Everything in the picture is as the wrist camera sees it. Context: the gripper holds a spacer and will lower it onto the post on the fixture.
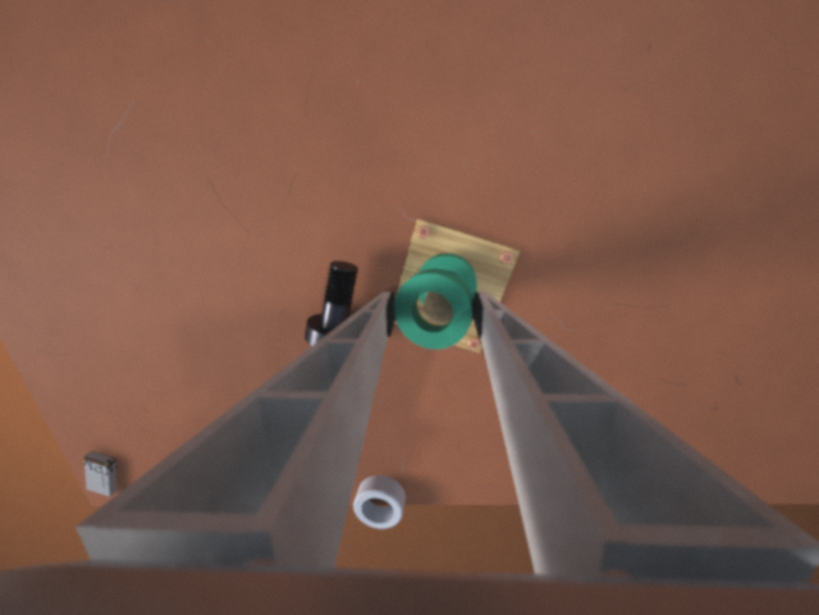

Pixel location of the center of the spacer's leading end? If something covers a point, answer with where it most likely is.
(436, 305)
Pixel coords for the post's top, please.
(442, 305)
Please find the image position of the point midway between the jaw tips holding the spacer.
(434, 305)
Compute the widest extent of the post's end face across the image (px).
37 px
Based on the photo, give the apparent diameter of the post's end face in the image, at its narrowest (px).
35 px
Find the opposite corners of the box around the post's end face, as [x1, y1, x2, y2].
[423, 287, 460, 322]
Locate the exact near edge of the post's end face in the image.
(446, 288)
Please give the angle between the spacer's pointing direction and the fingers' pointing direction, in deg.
13.6°
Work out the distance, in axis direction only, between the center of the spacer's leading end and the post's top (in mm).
9.7 mm
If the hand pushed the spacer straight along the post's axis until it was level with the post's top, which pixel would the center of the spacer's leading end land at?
(438, 299)
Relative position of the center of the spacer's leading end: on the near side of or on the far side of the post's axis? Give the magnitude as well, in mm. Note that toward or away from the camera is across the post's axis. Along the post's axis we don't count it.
Near side, 2.7 mm
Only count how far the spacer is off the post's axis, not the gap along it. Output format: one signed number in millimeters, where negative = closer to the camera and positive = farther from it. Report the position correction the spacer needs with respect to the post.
2.7
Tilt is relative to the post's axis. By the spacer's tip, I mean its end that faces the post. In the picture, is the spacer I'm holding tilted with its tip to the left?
No
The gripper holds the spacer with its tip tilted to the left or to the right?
The tip is tilted to the right.
